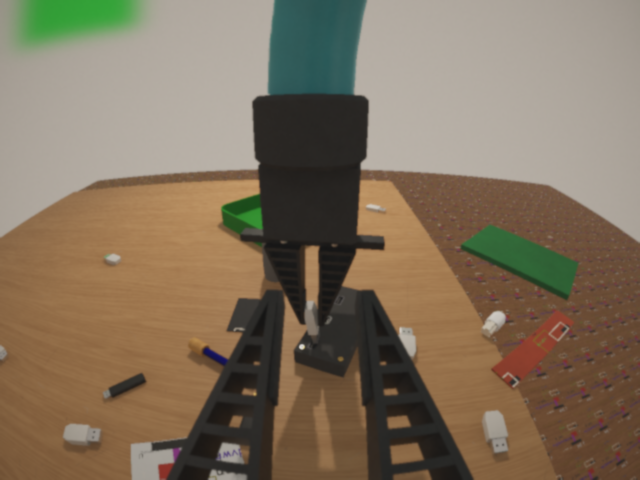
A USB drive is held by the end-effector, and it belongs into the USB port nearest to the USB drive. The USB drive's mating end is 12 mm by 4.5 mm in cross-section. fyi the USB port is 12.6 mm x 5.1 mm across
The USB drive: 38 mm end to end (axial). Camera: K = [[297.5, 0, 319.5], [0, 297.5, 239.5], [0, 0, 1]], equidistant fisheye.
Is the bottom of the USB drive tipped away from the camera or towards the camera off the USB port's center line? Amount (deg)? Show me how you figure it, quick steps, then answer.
Bottom at (316,339)
30 mm back along its center line: (310,312)
If it were straight, that would be at (316,313)
The difference has a component of 1.7 px away from the camera
At about 0.81 px/mm, that's 1.7 / 0.81 = 2.1 mm
Its upper end leans asin(2.1 / 30) = 4° that way, so its bottom points towards the camera
Final answer: Towards, 4°
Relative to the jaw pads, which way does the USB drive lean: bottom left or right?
Right
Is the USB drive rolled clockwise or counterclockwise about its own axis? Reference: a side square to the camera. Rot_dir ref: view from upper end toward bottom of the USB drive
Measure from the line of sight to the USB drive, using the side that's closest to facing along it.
Clockwise
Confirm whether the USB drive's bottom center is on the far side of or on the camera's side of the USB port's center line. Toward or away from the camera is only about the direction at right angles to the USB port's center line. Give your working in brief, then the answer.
Bottom at (316,339), USB port at (314,343)
Gap along the axis ≈ 2.1 mm
Pushed straight in, it lands at (316,340)
Its miss has a component of 2.5 px away from the camera
Scale that way ≈ 0.82 px/mm
Offset = 2.5 / 0.82 = 3.0 mm
Final answer: Far side
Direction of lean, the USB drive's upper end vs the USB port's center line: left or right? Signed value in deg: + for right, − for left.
-9
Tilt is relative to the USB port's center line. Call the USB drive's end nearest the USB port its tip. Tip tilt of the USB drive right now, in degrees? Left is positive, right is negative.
-9°
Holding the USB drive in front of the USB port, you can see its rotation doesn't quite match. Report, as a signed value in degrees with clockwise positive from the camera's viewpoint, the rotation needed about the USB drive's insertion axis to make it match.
+16 degrees
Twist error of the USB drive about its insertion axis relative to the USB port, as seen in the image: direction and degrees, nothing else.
counterclockwise 16°
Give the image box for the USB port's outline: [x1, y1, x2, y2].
[308, 337, 319, 348]
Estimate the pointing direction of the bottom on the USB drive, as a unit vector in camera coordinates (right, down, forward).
[0.15, 0.91, 0.40]
